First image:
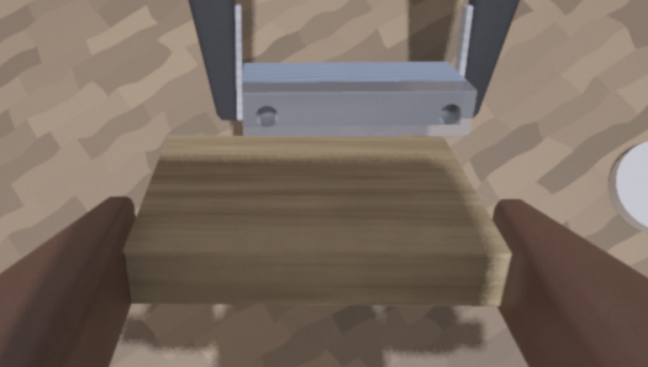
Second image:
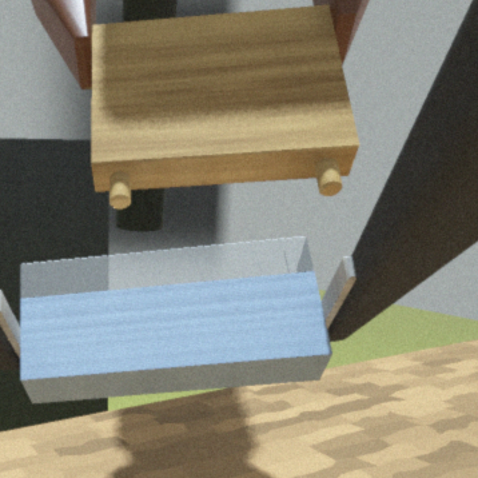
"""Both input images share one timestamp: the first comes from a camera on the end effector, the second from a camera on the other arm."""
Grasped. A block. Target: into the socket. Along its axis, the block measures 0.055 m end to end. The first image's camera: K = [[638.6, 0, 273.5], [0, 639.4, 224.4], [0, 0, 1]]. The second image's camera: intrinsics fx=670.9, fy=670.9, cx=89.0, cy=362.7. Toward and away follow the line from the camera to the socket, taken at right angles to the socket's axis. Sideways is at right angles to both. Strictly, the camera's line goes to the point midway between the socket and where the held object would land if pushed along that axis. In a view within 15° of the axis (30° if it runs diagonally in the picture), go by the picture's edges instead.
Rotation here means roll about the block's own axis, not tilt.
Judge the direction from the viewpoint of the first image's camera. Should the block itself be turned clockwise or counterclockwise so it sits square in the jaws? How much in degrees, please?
0 degrees
